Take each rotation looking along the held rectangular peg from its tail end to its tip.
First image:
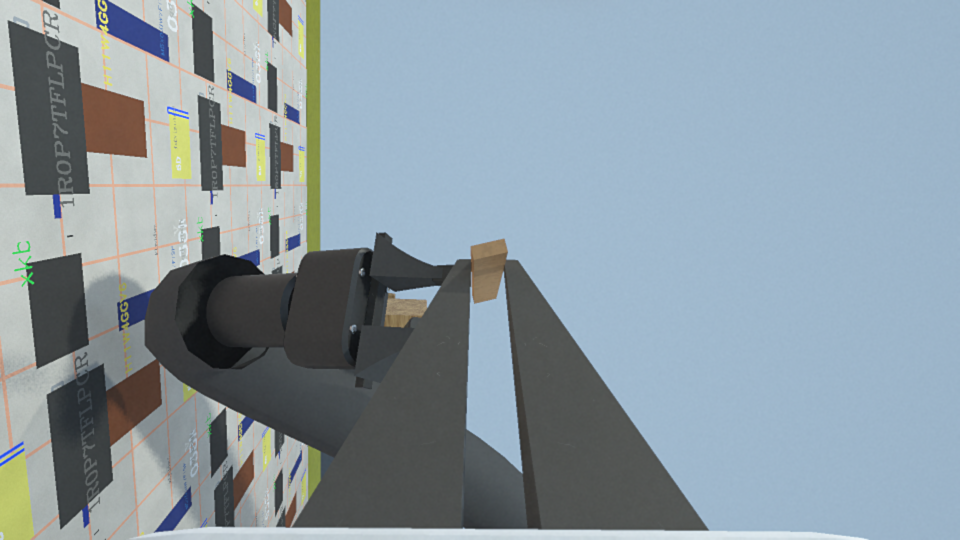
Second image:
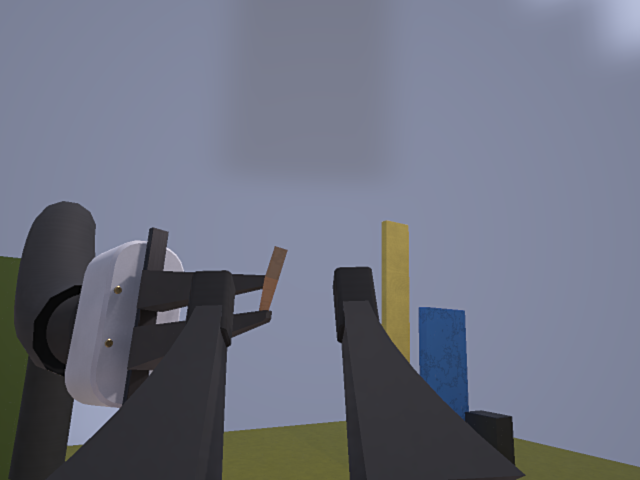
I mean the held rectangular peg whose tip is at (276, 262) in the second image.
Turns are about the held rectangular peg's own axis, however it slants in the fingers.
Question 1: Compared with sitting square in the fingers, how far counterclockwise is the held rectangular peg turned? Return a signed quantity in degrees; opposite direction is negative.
14
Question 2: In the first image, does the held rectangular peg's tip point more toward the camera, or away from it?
away
